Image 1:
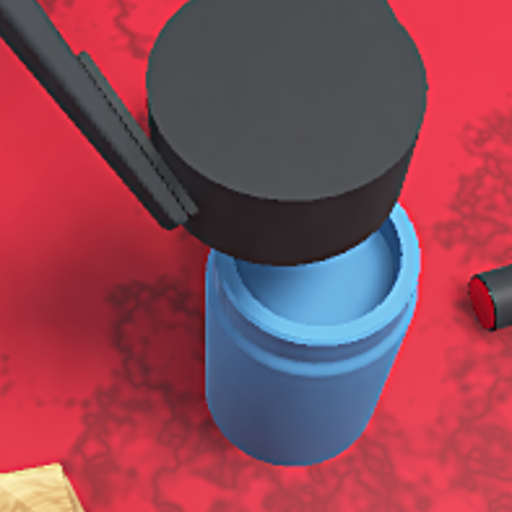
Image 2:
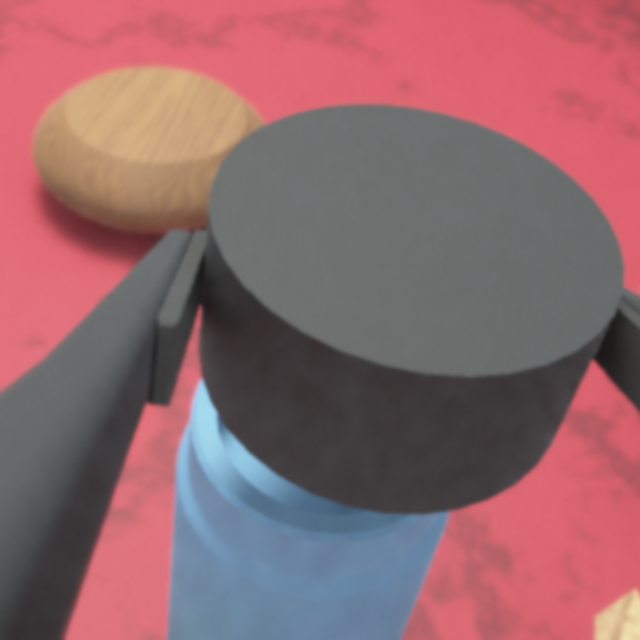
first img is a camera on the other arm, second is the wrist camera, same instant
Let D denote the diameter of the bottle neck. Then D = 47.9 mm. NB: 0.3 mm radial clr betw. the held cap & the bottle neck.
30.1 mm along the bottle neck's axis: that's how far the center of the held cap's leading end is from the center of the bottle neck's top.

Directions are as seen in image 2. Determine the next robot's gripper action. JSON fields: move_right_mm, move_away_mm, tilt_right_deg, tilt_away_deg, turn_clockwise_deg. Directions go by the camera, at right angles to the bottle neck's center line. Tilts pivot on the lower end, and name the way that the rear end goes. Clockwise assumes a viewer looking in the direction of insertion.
{"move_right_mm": -6.2, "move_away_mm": 10.8, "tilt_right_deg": 0, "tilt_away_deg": 0, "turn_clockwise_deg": 0}
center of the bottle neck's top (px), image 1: (317, 249)
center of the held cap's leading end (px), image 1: (279, 154)
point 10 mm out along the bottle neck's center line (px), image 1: (322, 228)
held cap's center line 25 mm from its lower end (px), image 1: (287, 81)
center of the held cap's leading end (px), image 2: (384, 351)
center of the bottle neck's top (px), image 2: (328, 414)
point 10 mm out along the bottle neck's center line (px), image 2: (336, 377)
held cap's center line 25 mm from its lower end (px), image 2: (418, 219)
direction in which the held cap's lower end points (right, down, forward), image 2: [-0.17, 0.78, 0.60]
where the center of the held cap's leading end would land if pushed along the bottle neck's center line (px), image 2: (351, 473)
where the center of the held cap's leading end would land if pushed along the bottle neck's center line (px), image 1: (270, 225)
